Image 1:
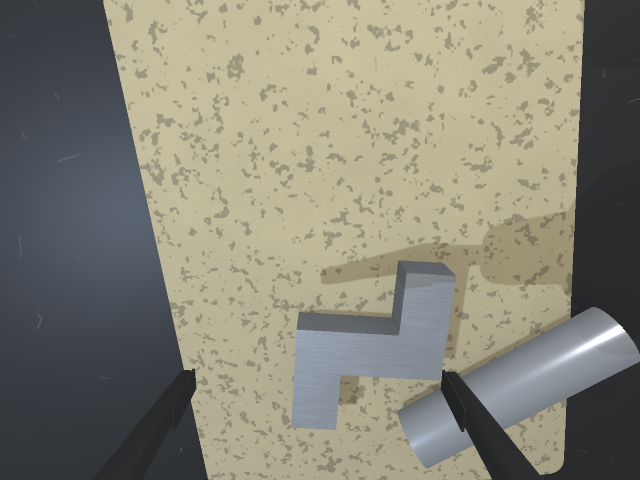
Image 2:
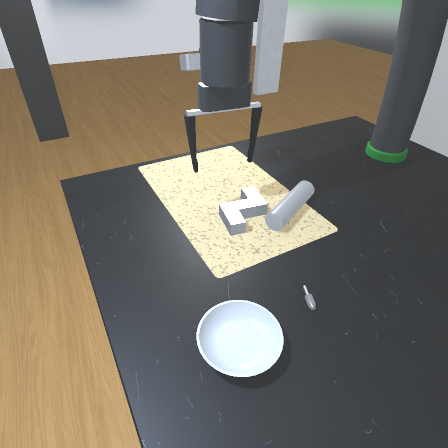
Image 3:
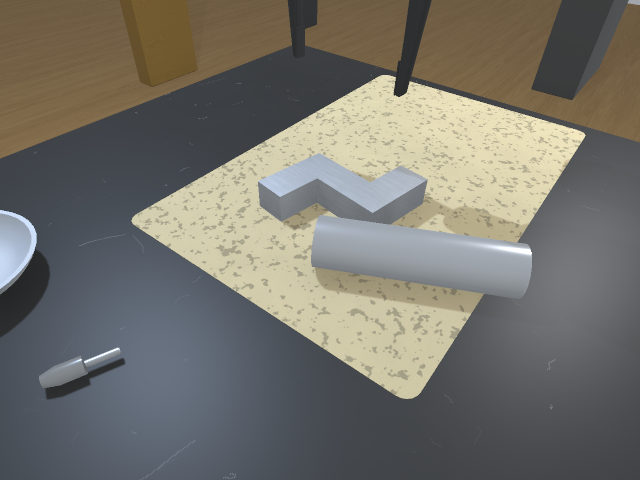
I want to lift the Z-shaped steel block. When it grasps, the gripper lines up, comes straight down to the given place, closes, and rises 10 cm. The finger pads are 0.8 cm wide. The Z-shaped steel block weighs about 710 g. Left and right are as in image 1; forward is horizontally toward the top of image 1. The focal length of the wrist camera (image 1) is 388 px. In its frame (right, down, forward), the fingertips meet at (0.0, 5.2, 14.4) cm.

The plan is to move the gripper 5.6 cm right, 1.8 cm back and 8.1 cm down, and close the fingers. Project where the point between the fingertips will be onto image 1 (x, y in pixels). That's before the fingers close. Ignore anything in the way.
(415, 325)

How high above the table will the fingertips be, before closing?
0.6 cm

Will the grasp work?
No

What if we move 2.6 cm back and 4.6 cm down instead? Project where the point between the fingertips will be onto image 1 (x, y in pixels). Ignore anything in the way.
(318, 371)

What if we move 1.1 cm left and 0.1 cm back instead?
(289, 381)

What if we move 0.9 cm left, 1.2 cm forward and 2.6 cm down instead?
(296, 318)

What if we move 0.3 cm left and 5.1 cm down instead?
(313, 319)
